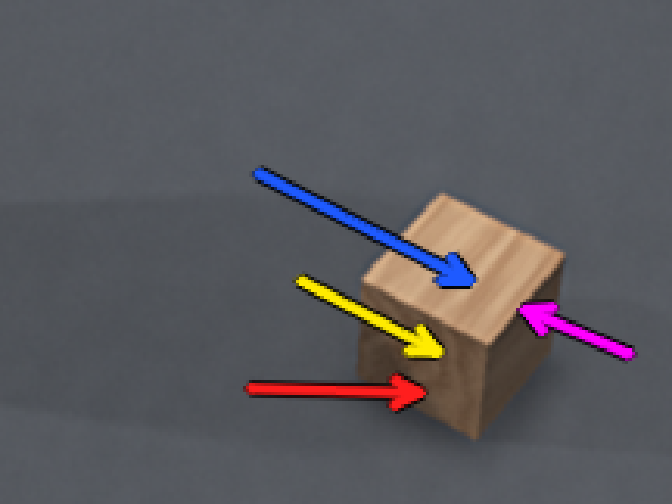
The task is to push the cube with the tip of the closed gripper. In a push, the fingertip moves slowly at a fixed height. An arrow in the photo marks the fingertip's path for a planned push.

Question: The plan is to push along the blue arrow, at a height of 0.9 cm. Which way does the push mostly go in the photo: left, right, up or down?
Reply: right

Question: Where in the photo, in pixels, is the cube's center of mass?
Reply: (459, 316)

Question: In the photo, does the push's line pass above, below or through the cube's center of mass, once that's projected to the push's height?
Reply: Above it

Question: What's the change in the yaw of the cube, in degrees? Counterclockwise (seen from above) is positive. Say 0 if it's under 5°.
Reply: -41
